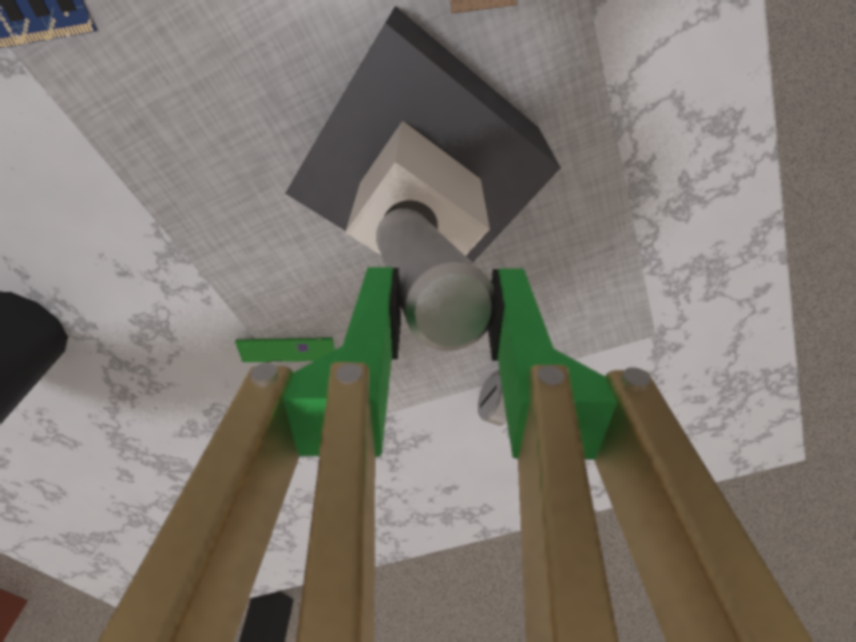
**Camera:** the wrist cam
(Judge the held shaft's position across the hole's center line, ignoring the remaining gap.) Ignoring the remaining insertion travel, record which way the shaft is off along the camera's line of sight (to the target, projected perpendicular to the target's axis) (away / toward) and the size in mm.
Away, 3 mm
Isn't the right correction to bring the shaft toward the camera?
Yes
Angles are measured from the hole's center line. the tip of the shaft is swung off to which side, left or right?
left
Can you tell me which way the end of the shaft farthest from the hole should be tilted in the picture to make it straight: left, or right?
Left
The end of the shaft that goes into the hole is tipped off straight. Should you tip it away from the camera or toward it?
toward
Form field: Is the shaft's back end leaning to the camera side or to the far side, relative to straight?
The back end leans 18° to the camera side.
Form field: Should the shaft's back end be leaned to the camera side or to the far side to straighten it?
The back end should be leaned 18° to the far side.
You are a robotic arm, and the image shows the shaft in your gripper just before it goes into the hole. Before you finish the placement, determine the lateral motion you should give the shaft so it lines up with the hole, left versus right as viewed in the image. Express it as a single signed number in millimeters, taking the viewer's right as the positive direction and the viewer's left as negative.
+3 mm
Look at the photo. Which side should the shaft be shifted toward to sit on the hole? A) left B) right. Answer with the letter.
B
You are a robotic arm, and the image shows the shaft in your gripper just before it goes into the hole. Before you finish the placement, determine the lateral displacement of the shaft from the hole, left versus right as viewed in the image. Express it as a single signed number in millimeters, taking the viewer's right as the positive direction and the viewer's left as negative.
-3 mm
